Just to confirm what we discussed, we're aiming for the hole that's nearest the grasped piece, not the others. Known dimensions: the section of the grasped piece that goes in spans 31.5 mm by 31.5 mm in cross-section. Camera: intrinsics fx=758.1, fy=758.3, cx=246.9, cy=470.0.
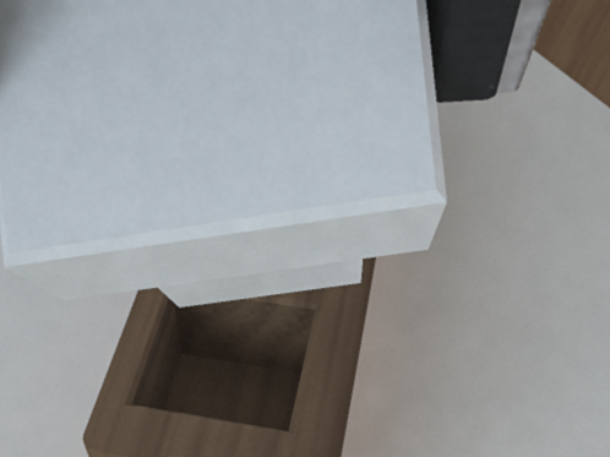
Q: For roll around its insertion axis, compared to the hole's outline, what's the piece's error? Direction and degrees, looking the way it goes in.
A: Counterclockwise 16°
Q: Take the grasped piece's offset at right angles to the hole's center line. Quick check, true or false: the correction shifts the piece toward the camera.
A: True
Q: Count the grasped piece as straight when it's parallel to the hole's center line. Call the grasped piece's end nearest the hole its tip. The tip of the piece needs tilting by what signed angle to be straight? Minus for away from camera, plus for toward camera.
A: +31°
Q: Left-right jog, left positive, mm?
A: 6.8 mm
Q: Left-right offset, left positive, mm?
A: -6.8 mm
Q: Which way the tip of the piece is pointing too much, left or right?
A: It points too much to the right.
